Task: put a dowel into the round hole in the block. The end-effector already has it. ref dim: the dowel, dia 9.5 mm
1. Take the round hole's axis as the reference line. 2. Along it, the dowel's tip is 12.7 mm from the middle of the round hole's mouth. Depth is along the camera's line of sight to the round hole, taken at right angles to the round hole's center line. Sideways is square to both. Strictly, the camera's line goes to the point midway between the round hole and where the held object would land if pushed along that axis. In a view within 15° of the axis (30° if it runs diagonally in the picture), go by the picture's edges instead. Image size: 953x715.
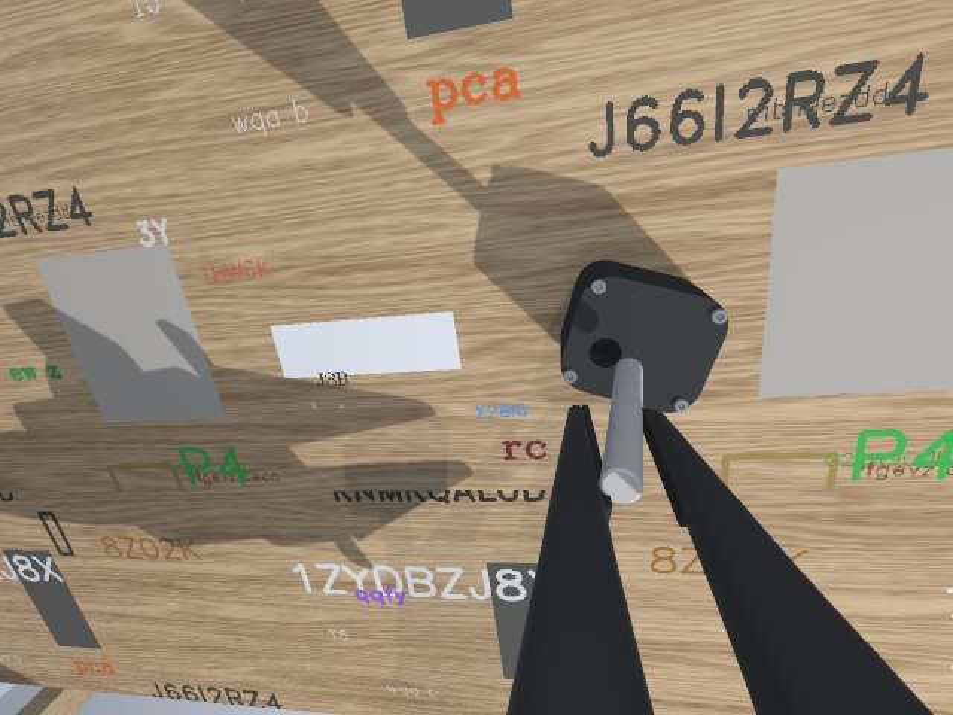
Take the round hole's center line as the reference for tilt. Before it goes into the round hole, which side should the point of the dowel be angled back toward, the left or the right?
It should be angled back toward the left.
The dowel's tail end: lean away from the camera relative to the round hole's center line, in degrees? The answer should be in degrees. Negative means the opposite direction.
-3.4
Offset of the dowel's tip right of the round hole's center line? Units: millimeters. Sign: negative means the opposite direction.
6.6
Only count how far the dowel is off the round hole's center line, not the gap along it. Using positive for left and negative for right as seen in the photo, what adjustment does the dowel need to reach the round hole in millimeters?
+6.6 mm
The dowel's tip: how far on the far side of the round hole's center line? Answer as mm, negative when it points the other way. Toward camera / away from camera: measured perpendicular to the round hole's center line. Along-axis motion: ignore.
3.8
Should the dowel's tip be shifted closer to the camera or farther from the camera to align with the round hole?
Closer
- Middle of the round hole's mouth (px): (605, 353)
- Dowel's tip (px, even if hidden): (629, 369)
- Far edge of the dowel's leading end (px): (632, 379)
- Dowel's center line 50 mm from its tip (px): (624, 438)
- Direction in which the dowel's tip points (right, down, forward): [0.31, -0.33, 0.89]
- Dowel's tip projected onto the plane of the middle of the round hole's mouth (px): (624, 357)
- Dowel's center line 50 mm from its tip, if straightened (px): (655, 442)
